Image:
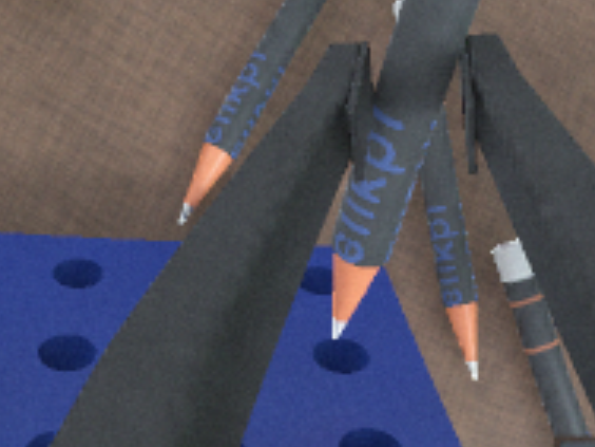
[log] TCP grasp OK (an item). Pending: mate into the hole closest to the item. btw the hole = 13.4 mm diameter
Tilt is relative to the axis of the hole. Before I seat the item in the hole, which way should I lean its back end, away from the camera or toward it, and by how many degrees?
Away from the camera, by 9 degrees.
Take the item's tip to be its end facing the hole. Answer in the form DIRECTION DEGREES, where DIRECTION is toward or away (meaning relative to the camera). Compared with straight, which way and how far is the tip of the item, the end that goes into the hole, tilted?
away 9
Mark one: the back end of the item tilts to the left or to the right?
right
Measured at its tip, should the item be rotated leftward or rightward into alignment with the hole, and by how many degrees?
Rightward, 7°
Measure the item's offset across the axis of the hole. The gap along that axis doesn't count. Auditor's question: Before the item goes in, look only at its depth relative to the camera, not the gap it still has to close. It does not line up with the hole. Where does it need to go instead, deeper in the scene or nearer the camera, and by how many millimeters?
Deeper in the scene, 5 mm
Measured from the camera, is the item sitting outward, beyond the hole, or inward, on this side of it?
Inward
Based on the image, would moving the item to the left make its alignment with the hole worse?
Yes
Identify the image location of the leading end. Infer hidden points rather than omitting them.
[334, 337]
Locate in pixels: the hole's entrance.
[341, 355]
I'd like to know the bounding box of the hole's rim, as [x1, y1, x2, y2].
[312, 338, 369, 373]
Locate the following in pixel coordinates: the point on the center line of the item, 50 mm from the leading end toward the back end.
[390, 153]
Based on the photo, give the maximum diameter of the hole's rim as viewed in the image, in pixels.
57 px
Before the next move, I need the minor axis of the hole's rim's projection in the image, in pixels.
35 px
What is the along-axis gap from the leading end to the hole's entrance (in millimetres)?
9 mm
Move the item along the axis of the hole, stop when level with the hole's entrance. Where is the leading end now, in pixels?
[331, 368]
